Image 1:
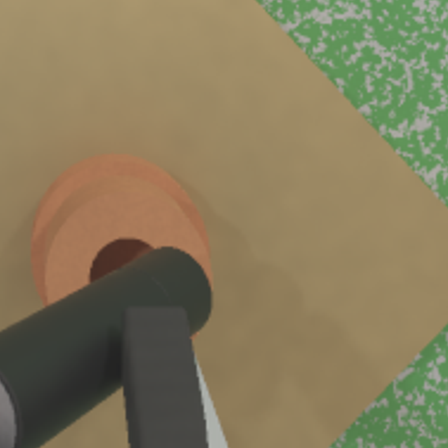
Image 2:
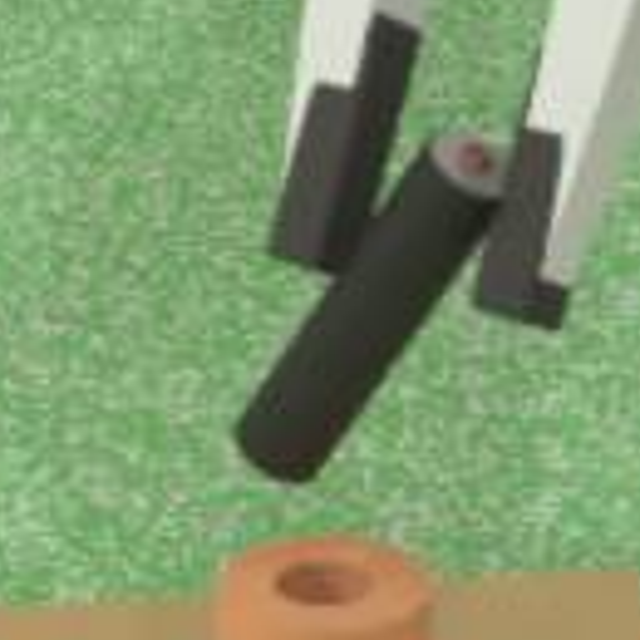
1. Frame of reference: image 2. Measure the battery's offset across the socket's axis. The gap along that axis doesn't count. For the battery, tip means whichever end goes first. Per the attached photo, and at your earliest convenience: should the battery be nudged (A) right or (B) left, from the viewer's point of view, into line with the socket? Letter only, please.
A
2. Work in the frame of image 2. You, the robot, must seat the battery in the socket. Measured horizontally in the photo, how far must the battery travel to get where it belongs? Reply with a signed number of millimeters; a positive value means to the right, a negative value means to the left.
+5.1 mm
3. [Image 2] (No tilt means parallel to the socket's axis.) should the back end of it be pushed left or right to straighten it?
left
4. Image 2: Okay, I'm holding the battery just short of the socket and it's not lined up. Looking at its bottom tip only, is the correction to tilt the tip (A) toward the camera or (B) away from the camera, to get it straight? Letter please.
A
